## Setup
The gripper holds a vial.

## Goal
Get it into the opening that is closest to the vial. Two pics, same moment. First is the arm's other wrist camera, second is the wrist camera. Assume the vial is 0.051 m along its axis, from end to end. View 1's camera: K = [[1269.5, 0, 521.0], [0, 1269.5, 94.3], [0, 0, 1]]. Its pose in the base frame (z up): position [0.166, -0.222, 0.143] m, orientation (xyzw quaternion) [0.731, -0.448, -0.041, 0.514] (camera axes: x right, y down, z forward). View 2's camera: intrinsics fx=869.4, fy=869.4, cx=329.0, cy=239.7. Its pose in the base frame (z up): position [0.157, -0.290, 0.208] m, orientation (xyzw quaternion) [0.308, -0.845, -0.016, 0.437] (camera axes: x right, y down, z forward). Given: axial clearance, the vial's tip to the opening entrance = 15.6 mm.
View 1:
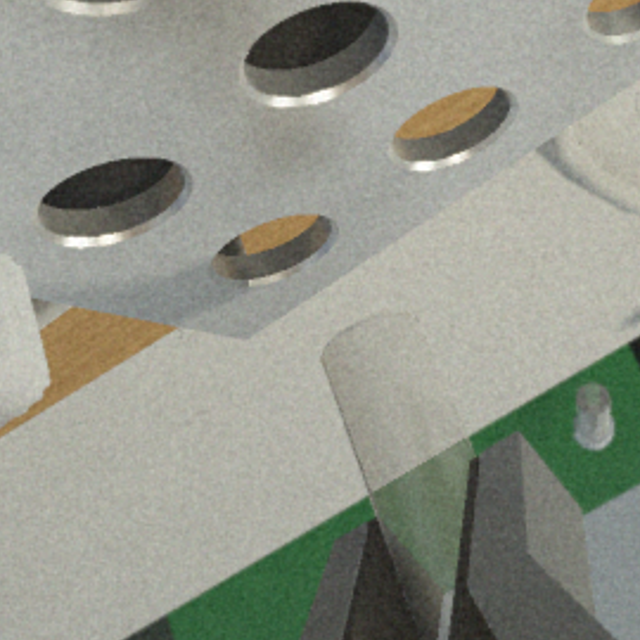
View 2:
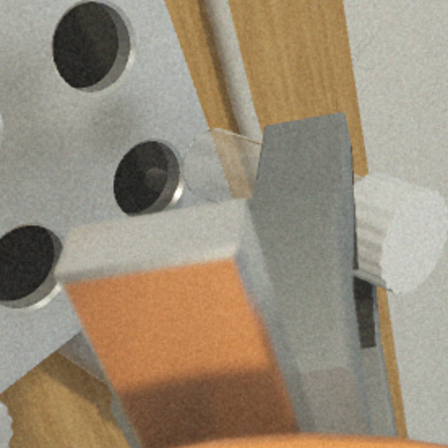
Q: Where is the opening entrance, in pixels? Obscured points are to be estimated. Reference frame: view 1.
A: (274,251)
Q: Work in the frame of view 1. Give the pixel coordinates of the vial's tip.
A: (369,335)
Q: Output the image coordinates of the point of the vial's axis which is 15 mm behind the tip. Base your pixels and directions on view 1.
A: (409,440)
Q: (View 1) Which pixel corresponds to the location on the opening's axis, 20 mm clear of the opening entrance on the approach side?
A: (323,383)
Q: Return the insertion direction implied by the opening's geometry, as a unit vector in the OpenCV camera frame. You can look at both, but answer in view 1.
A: [-0.40, -0.79, 0.47]
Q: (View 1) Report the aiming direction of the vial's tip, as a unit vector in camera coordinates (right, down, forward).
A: [-0.39, -0.79, 0.47]
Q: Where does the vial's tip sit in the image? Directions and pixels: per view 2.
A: (208,162)
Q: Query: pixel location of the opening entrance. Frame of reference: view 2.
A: (149,181)
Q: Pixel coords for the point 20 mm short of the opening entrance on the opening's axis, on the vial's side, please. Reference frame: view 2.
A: (212,207)
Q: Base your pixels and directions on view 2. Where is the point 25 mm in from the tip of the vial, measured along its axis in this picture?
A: (299,197)
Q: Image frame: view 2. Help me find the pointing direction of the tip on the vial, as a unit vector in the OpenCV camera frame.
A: [-0.73, -0.30, 0.61]
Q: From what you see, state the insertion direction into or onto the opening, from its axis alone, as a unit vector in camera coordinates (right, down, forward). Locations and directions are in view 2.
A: [-0.73, -0.30, 0.62]
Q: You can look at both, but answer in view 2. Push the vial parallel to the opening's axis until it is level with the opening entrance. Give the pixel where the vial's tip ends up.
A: (160,144)
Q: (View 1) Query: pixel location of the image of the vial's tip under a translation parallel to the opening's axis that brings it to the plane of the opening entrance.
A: (330,237)
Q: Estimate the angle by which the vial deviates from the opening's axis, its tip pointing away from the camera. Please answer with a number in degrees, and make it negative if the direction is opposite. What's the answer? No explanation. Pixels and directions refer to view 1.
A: -0.2
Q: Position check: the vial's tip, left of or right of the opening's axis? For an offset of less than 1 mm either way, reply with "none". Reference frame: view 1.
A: right
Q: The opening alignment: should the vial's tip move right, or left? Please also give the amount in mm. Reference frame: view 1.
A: 7.7 mm left
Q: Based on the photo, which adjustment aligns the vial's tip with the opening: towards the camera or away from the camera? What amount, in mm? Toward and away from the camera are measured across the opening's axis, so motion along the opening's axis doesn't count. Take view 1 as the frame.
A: 2.0 mm towards
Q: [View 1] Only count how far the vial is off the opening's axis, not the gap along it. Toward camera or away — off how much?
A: 2.0 mm away from the camera.
